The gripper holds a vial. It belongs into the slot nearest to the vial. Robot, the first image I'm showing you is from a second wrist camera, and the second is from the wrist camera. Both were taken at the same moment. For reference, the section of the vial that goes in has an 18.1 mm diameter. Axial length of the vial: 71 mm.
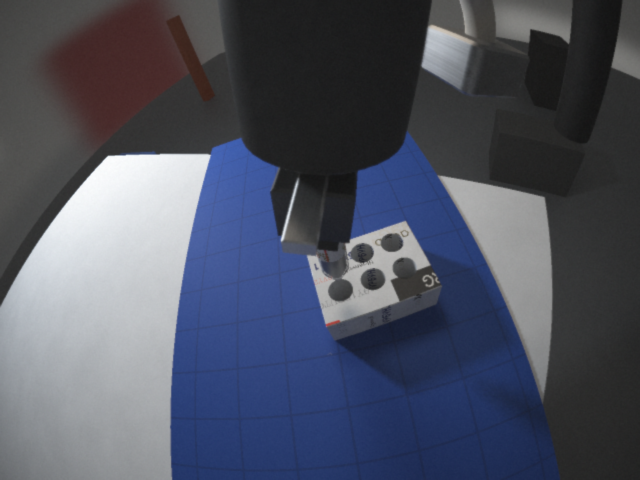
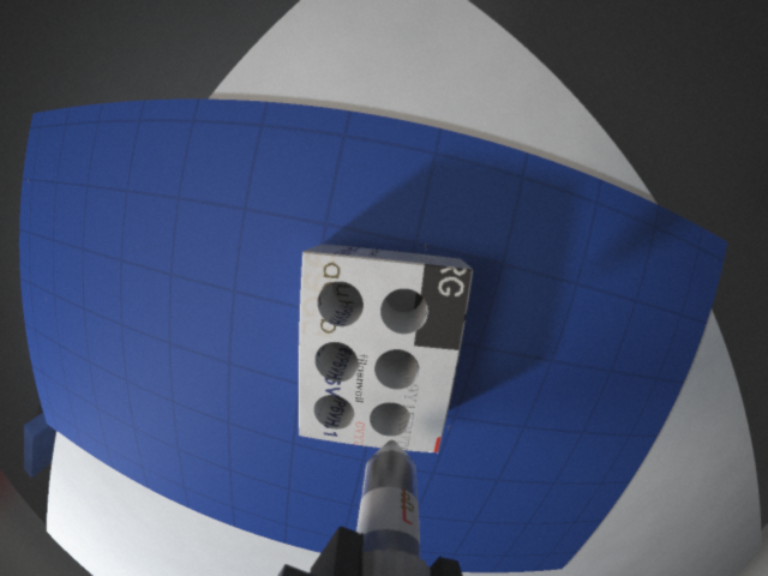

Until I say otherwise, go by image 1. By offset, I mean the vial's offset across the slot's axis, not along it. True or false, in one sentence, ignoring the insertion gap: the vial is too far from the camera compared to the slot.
False, it is not too far from the camera.

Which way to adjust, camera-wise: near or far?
Far.

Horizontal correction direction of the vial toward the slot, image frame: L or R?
L

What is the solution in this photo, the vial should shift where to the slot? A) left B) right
A

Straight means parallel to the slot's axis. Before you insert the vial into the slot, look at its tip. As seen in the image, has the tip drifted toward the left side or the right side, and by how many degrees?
The left side, 2 degrees

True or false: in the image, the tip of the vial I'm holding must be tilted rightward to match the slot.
True

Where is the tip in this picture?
(338,278)

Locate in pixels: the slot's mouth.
(340,290)

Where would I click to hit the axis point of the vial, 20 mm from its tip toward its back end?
(334,262)

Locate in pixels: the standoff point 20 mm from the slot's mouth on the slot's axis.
(335,276)

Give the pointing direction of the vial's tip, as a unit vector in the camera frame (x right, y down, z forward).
[0.18, 0.60, 0.78]

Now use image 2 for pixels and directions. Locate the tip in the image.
(391,444)

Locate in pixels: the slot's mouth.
(390,419)

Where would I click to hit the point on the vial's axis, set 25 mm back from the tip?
(390,485)

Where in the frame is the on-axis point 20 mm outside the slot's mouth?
(388,447)

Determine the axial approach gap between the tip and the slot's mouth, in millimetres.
19.5

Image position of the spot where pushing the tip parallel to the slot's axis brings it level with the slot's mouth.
(393,418)

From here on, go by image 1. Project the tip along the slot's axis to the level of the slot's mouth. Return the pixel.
(342,291)

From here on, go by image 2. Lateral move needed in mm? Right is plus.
-1.4 mm

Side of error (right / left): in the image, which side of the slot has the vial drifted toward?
Right
